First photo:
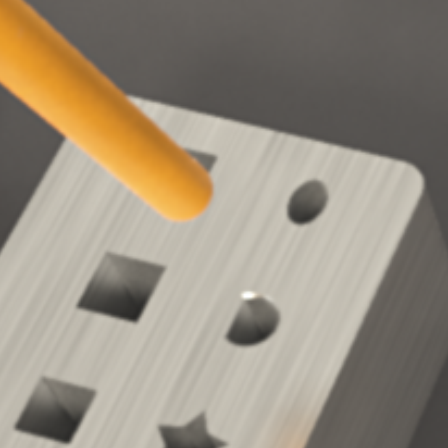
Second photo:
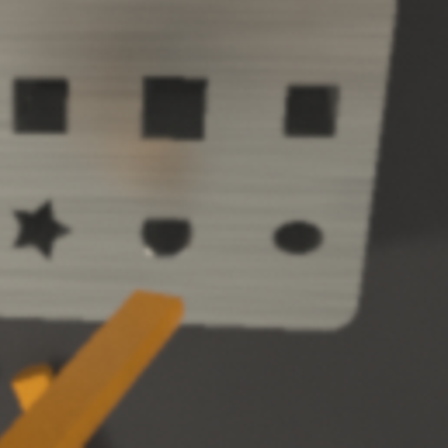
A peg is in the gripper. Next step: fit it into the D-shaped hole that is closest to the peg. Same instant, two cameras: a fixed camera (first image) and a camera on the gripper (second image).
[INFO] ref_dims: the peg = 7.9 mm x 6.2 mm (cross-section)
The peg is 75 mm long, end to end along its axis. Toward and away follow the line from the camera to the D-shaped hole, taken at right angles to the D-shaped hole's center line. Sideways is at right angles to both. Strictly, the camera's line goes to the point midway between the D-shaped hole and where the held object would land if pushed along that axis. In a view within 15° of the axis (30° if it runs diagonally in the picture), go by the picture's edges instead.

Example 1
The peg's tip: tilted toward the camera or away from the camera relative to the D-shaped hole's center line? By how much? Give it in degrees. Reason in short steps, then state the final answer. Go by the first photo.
Tip at (182, 191)
30 mm back along its center line: (87, 108)
If it were straight, that would be at (108, 47)
The difference has a component of 40.9 px toward the camera
At about 6.74 px/mm, that's 40.9 / 6.74 = 6.1 mm
Its rear end leans asin(6.1 / 30) = 12° that way, so its tip points away from the camera
=> Away, 12°
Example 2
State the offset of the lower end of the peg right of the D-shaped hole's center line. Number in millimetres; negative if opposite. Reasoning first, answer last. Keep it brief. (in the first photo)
Tip at (182, 191), D-shaped hole at (249, 319)
Gap along the axis ≈ 32.8 mm
Pushed straight in, it lands at (249, 320)
Its miss has a component of 0.6 px left
Scale that way ≈ 7.25 px/mm
Offset = 0.6 / 7.25 = 0.1 mm
=> -0.1
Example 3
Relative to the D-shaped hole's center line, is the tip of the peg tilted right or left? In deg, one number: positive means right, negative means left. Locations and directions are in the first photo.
10
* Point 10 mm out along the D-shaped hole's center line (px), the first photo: (230, 283)
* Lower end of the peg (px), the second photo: (156, 307)
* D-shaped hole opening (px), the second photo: (166, 233)
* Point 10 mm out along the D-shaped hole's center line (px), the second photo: (164, 254)
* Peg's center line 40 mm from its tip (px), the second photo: (52, 430)
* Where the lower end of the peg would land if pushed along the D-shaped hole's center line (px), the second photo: (166, 233)
